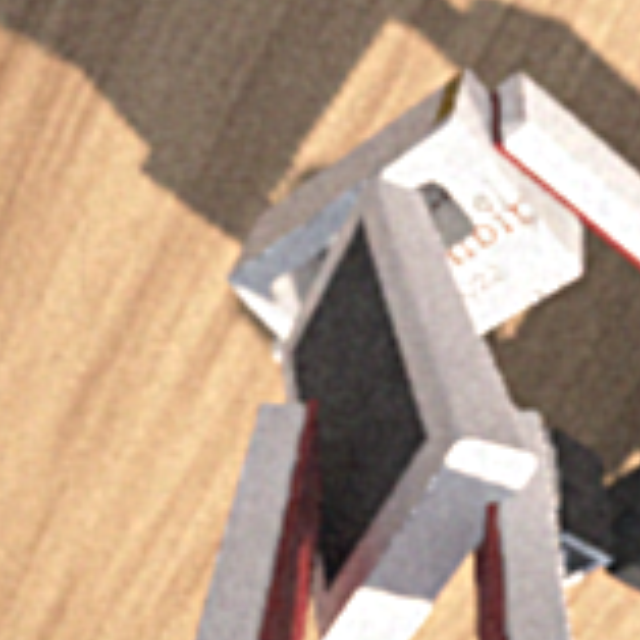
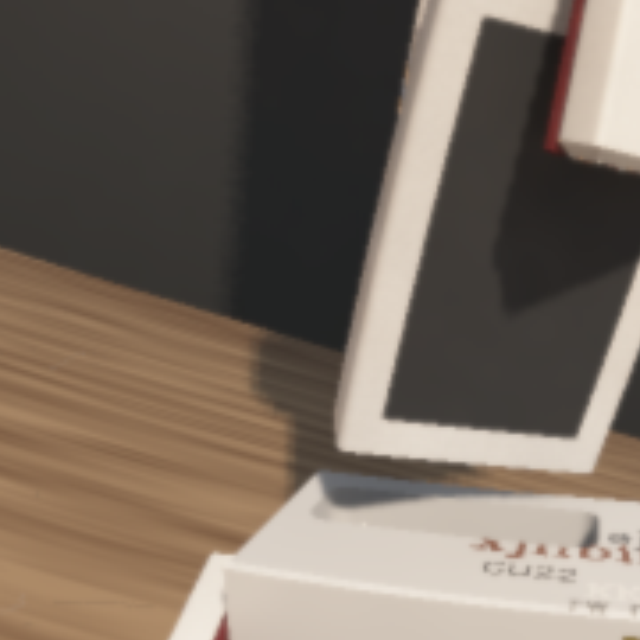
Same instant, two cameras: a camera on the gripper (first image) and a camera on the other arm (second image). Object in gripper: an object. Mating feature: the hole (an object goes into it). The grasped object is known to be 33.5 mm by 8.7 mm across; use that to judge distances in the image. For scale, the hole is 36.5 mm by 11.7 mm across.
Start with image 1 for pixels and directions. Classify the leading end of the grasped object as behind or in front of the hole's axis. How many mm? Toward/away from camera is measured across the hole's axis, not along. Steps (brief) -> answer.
Image 1: tip at [347, 277], hole at [368, 261]
Image 2: tip at [465, 443], hole at [455, 516]
Let g be the gap along the axis, d the offset away from image 1's camera, and s the offset to the right in image 1
s ≈ -2.2 mm
In image 1 it looks 3.2 mm out along the axis: 0.54 g + 0.84 d + 0.01 s = 3.2
In image 2 it looks 9.3 mm out along the axis: 0.92 g - 0.15 d - 0.37 s = 9.3
Solving: g = 8.9 mm, d = -1.9 mm
Answer: in front, 1.9 mm
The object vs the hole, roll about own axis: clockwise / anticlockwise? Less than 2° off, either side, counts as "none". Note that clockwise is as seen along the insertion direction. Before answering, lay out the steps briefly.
Across its tip, its midline runs from [321, 268] to [374, 286]
Matched to the hole, that would run from [328, 259] to [366, 294]
So it's rolled about 23° anticlockwise
Answer: anticlockwise
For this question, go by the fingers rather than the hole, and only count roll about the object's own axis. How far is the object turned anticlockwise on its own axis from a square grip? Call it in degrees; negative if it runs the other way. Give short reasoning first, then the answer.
Across its tip, its midline runs from [321, 268] to [374, 286]
Square in the fingers, that would run from [318, 279] to [376, 275]
So it's rolled about 26° clockwise
Answer: -26
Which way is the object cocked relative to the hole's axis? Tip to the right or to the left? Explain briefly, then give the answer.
Tip at [347, 277]
50 mm back along its center line: [408, 521]
If it were straight, that would be at [259, 521]
The difference has a component of 140.3 px to the right
At about 9.45 px/mm, that's 140.3 / 9.45 = 14.8 mm
Its rear end leans asin(14.8 / 50) = 17° that way, so its tip points to the left
Answer: left
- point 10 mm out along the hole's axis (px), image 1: [356, 296]
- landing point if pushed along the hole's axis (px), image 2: [462, 508]
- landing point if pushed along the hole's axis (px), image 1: [358, 247]
